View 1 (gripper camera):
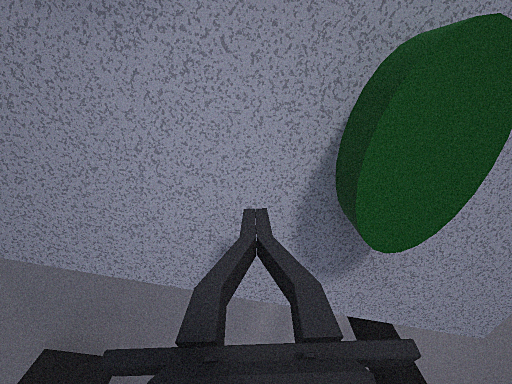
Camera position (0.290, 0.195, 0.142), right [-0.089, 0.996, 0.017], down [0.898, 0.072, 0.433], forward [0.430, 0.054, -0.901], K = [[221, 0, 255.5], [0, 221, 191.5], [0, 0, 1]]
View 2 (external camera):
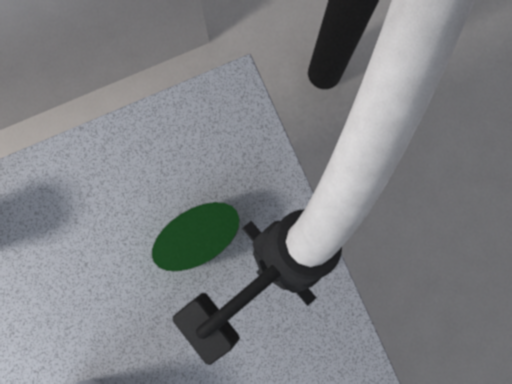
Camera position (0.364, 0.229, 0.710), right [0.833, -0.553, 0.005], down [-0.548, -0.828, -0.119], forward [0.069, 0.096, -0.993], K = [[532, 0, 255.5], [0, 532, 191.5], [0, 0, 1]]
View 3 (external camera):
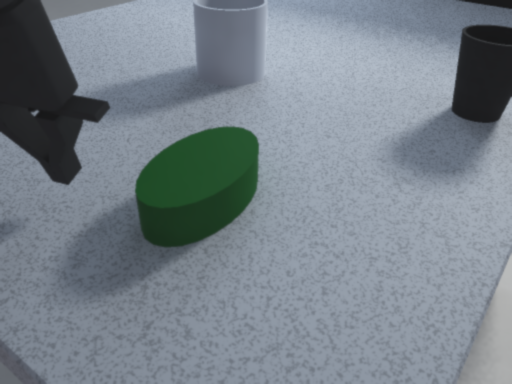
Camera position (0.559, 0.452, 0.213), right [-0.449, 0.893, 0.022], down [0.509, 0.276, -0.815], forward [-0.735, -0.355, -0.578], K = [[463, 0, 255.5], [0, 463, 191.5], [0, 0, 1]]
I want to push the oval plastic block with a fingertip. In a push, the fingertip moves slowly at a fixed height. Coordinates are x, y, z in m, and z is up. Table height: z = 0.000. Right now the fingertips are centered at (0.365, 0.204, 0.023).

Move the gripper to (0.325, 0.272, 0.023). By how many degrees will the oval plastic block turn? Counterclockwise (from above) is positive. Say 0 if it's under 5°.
0

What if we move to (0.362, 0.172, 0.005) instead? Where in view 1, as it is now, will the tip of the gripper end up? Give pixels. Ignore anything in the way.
(210, 198)

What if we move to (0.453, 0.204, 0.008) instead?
(246, 295)
